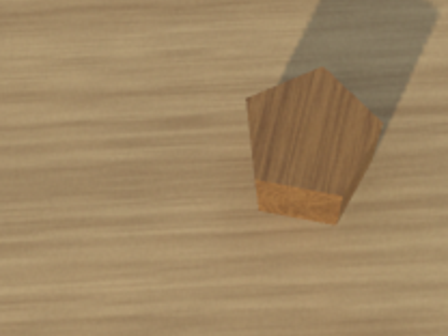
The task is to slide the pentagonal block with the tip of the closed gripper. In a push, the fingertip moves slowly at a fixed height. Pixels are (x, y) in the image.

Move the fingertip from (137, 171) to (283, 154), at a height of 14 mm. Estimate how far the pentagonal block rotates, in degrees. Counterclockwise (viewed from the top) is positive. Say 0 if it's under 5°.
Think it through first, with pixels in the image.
In the image, it goes mostly right.
The center of mass is at (308, 150).
The push's line passes through the center of mass.
Pushing right, through the center of mass, slides it with almost no turn.
Answer: 0
